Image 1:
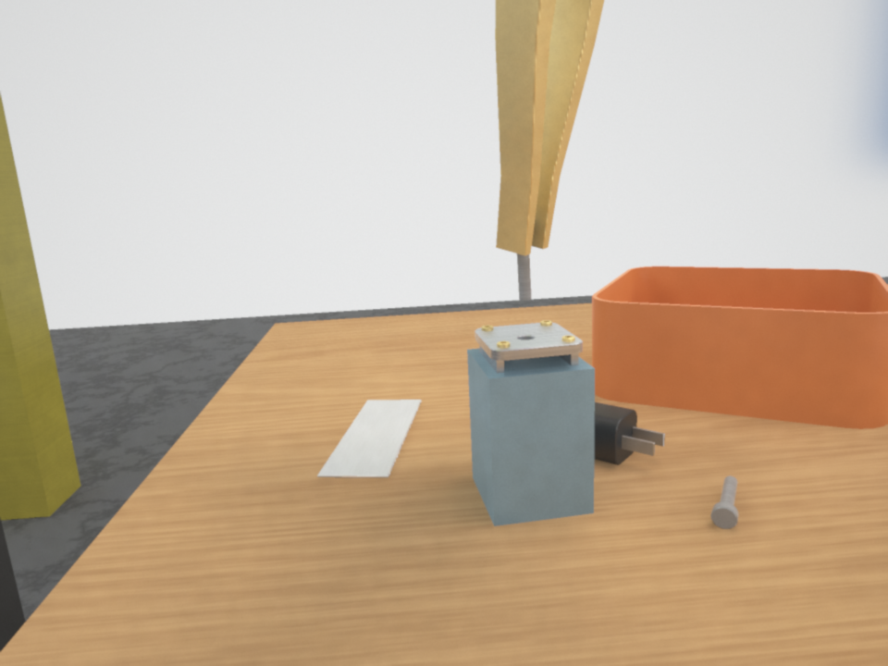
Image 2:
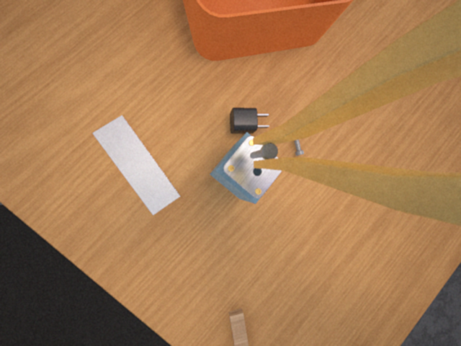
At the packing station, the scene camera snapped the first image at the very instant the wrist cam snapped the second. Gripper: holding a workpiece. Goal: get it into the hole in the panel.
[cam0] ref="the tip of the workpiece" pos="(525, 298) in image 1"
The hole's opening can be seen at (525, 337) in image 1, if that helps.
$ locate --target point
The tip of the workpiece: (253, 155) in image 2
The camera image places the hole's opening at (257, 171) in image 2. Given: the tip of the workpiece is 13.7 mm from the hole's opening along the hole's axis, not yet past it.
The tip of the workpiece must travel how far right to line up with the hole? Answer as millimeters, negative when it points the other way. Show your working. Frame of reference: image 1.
Tip at (525, 298), hole at (525, 337)
Gap along the axis ≈ 13.7 mm
Pushed straight in, it lands at (525, 329)
Its miss has a component of 0.2 px right
Scale that way ≈ 2.37 px/mm
Offset = 0.2 / 2.37 = 0.1 mm
So: -0.1
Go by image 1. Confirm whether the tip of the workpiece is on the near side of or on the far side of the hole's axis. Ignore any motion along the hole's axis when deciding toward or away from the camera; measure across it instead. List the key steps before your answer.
Image 1: tip at (525, 298), hole at (525, 337)
Image 2: tip at (253, 155), hole at (257, 171)
Let g be the gap along the axis, d the offset away from image 1's camera, and s the offset to the right in image 1
s ≈ 0.1 mm
In image 1 it looks 16.6 mm out along the axis: 0.97 g + 0.25 d = 16.6
In image 2 it looks -12.3 mm across the axis (down is positive): -0.92 d - 0.4 s = -12.3
Solving: g = 13.7 mm, d = 13.3 mm
So: far side
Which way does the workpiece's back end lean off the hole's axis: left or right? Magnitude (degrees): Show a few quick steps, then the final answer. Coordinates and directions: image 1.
Tip at (525, 298)
10 mm back along its center line: (524, 276)
If it were straight, that would be at (524, 275)
The difference has a component of 0.6 px left
At about 2.37 px/mm, that's 0.6 / 2.37 = 0.3 mm
Its back end leans asin(0.3 / 10) = 2° that way, so its tip points right
So: left, 2°
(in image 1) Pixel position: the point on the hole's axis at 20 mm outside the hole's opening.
(524, 289)
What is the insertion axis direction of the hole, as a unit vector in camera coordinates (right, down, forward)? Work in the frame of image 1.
[0.05, 0.97, 0.24]
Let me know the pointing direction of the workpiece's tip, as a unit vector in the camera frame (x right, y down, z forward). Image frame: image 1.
[0.08, 0.95, 0.30]
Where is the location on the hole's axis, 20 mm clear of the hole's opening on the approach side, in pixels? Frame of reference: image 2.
(266, 169)
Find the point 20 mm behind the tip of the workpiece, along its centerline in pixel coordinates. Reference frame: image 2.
(262, 153)
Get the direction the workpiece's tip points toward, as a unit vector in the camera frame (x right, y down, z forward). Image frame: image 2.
[-0.17, -0.05, 0.98]
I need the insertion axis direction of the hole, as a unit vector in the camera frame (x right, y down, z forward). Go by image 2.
[-0.16, 0.01, 0.99]
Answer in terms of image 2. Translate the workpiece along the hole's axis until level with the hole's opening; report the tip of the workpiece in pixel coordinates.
(248, 157)
